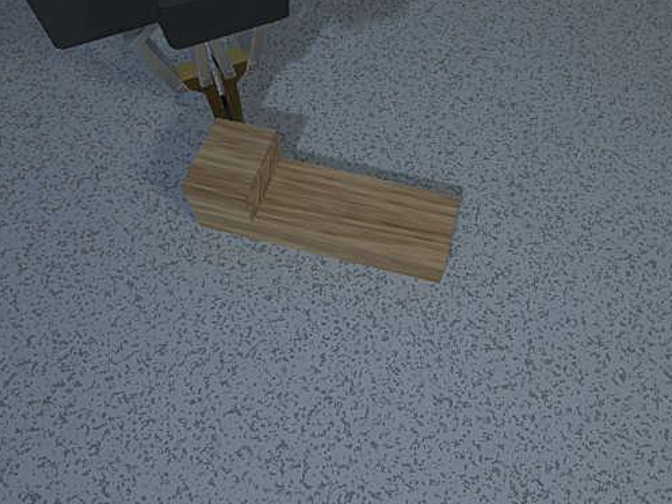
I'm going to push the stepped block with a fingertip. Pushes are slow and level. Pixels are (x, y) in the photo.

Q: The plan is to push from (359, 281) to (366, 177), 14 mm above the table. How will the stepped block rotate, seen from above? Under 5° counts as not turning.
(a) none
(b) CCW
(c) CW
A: b
